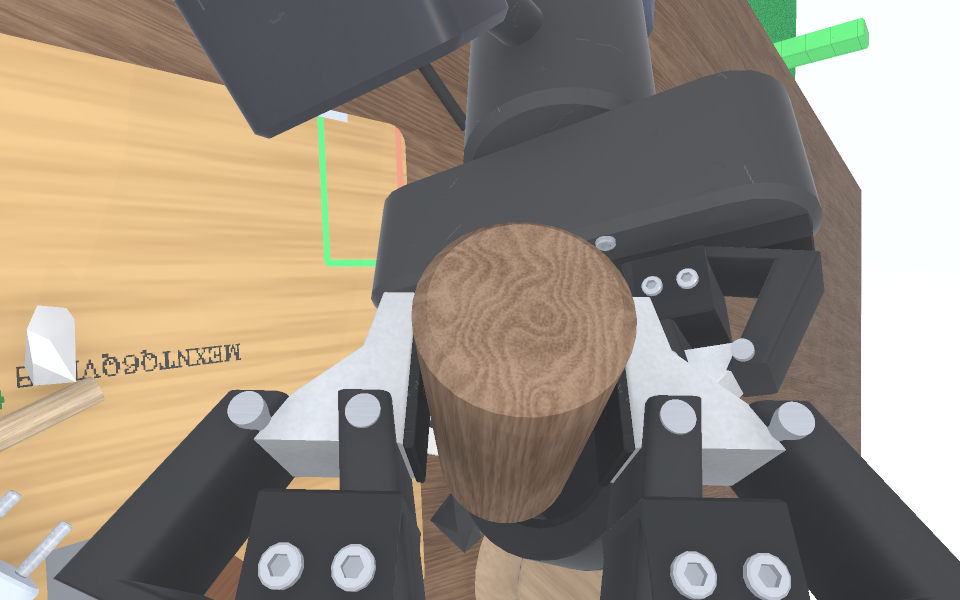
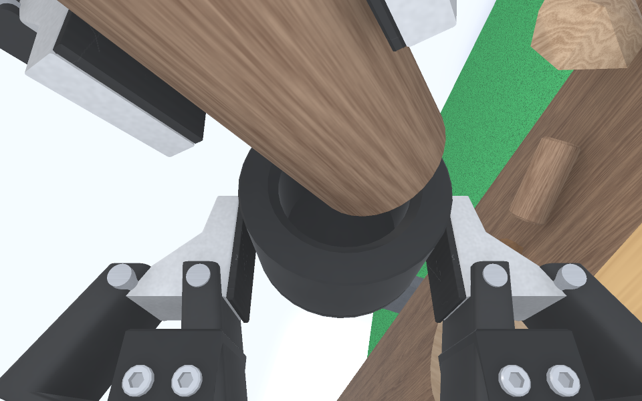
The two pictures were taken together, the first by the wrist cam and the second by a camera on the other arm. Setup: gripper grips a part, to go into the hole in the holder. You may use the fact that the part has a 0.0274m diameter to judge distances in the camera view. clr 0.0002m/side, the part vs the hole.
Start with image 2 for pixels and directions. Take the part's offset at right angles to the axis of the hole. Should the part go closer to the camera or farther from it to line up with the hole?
Closer

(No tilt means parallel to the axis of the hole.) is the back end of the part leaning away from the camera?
no

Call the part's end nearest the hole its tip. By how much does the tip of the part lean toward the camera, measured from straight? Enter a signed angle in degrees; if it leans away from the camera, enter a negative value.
-9°

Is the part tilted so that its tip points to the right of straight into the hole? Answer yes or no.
yes

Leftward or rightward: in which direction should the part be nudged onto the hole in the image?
Leftward

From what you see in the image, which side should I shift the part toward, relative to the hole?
The left
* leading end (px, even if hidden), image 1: (504, 457)
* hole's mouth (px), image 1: (541, 451)
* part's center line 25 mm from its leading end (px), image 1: (509, 417)
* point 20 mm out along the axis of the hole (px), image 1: (498, 426)
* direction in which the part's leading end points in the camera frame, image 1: [0.00, 0.53, 0.85]
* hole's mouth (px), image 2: (344, 180)
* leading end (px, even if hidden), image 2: (376, 153)
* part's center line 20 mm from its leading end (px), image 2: (326, 92)
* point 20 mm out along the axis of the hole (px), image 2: (351, 113)
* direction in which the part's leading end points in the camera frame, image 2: [0.50, 0.38, 0.78]
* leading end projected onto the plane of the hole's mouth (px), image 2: (373, 171)
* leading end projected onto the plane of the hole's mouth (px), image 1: (517, 463)
